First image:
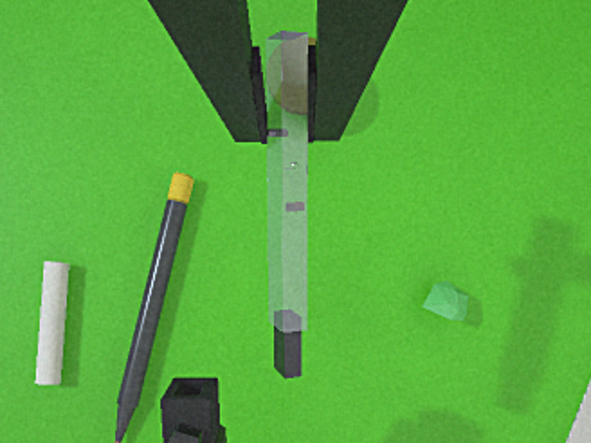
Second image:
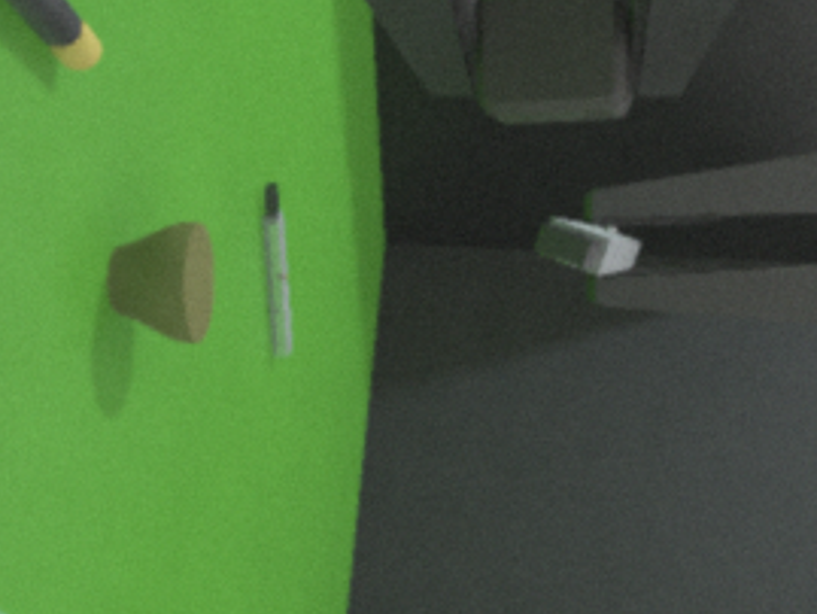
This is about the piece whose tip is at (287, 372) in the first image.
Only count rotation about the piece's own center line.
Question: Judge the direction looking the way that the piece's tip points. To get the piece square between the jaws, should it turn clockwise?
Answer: Yes

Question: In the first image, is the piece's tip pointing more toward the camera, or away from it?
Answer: Away

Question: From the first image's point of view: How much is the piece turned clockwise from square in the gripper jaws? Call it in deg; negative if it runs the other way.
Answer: -22

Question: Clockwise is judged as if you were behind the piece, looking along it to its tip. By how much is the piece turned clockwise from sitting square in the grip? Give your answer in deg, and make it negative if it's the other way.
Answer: -22

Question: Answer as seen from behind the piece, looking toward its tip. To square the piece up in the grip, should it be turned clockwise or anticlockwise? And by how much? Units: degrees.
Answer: Clockwise, 22°
